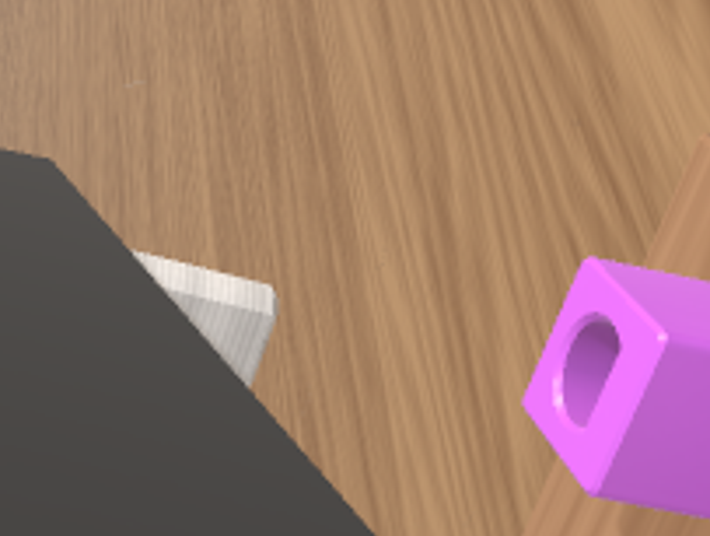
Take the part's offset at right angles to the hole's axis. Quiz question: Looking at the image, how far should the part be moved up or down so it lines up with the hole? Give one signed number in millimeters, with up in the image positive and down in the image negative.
+2.5 mm
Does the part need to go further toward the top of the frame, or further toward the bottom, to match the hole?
Further toward the top
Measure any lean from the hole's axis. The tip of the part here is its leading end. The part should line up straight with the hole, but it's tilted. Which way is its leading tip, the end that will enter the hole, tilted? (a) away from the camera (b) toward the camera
b
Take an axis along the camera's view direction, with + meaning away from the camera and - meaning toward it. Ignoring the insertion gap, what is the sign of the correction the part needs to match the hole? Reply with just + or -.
-
